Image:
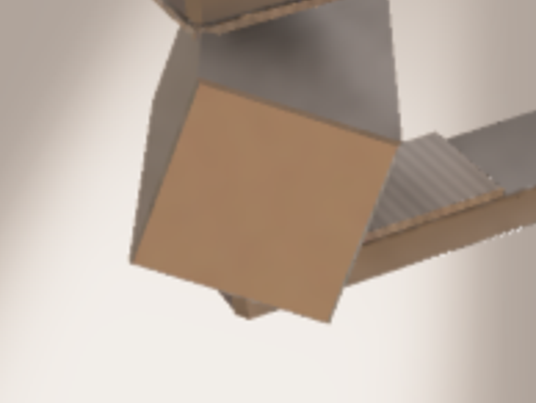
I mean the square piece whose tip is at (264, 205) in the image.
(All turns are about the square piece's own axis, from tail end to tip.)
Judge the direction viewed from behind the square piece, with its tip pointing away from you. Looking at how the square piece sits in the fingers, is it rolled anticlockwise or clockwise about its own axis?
Anticlockwise
